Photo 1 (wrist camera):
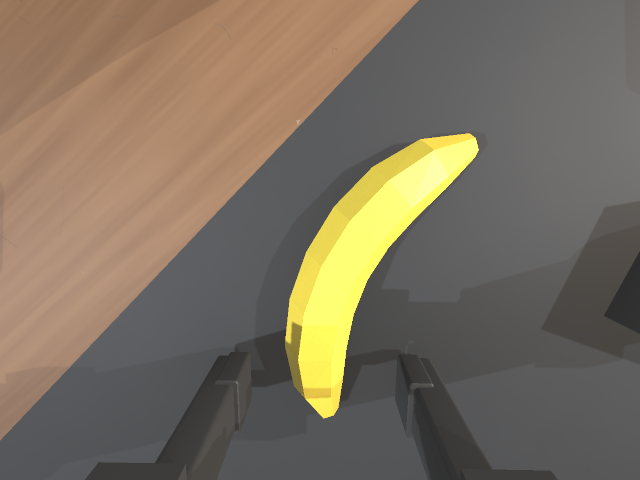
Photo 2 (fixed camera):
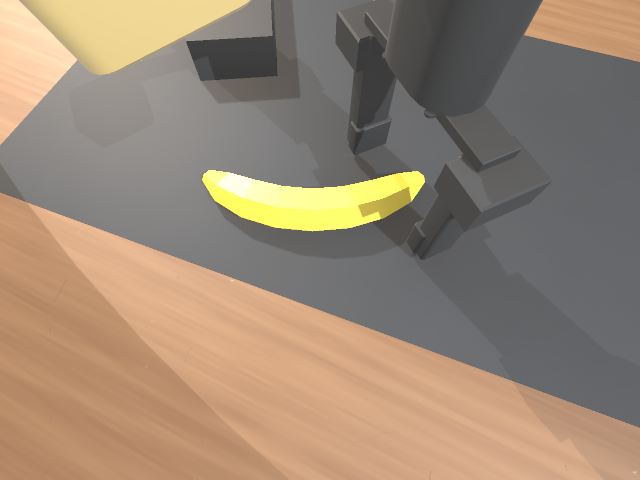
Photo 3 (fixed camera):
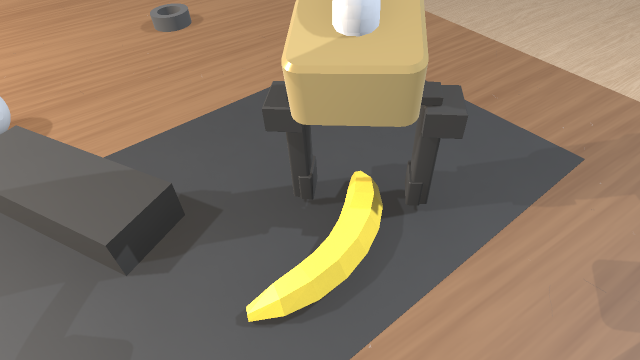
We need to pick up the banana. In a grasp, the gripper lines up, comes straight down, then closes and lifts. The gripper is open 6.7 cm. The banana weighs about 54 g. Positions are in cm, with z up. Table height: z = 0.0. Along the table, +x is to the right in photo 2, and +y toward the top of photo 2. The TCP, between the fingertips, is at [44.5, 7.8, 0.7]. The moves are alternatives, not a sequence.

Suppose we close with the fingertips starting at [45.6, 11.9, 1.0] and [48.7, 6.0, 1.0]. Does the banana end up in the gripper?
No

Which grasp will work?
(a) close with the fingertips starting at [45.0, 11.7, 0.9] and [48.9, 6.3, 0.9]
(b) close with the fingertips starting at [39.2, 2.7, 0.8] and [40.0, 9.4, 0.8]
(b)

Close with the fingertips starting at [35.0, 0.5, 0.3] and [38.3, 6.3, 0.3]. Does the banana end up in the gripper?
No
